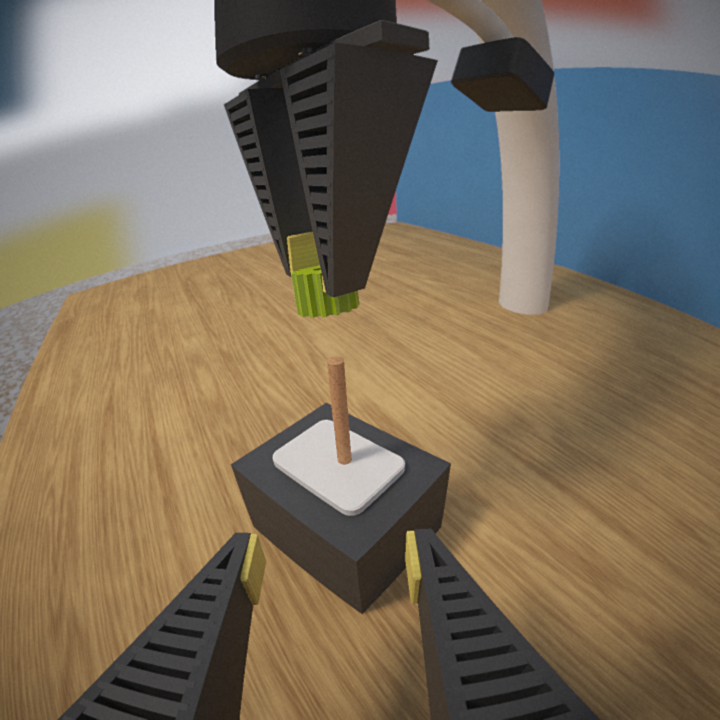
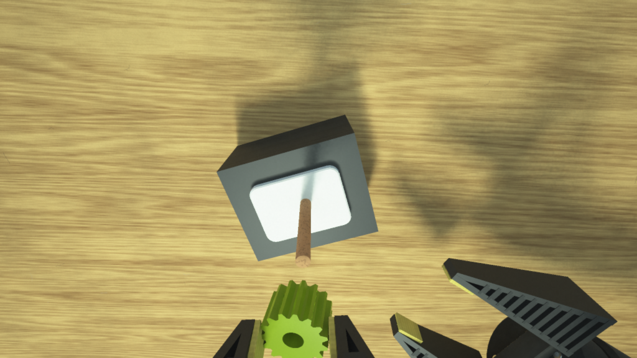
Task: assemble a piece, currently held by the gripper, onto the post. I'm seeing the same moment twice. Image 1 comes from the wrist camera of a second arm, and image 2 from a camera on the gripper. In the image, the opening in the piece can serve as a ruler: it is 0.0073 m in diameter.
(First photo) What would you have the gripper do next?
Swing the piece's rear end 3.4 degrees right and 8.2 degrees closer to the camera, pivoting on its leading end. Shift the piece 1.0 mm right and 0.8 mm farther from the camera. Then guide it straight on.
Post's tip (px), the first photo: [335, 360]
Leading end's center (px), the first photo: [328, 308]
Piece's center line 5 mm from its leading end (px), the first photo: [326, 296]
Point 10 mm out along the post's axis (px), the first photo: [333, 338]
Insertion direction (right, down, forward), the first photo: [0.04, 0.87, 0.49]
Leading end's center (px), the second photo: [301, 304]
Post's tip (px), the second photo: [302, 261]
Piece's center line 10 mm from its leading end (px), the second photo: [296, 326]
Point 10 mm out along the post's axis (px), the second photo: [302, 277]
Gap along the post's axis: 23.1 mm
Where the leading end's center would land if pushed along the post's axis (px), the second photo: [303, 264]
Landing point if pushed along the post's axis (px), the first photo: [333, 361]
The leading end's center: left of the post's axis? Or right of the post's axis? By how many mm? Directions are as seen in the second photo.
0.3 mm right
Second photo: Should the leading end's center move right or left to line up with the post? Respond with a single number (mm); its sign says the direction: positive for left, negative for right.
0.3
